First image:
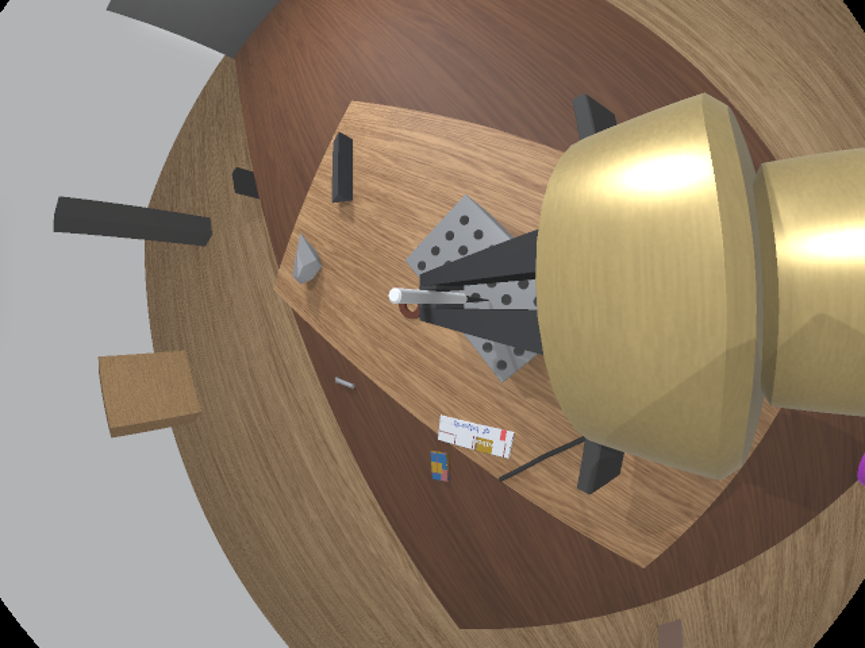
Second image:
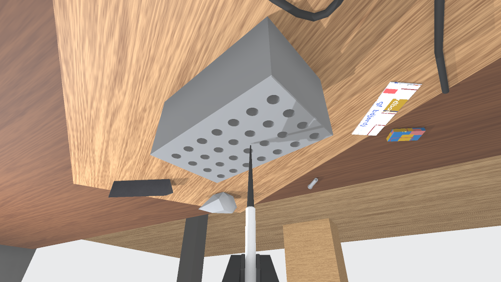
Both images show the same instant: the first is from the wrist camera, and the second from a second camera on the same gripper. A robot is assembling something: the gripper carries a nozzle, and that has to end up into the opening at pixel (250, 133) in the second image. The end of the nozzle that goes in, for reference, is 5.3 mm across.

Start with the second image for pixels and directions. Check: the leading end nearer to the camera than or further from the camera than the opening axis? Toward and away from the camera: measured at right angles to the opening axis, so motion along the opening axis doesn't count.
Further

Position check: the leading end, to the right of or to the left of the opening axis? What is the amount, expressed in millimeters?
0 mm
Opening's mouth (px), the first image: x=506, y=299
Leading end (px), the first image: x=488, y=300
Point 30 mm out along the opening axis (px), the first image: x=495, y=299
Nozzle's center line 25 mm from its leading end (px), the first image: x=477, y=299
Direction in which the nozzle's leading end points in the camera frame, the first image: [0.49, 0.00, 0.87]
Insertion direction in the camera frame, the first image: [0.49, 0.00, 0.87]
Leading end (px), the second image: x=250, y=145
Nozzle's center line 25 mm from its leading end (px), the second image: x=250, y=171
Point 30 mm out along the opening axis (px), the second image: x=250, y=166
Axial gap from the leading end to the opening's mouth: 2 mm
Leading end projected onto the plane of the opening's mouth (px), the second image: x=250, y=143
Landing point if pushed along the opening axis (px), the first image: x=489, y=300
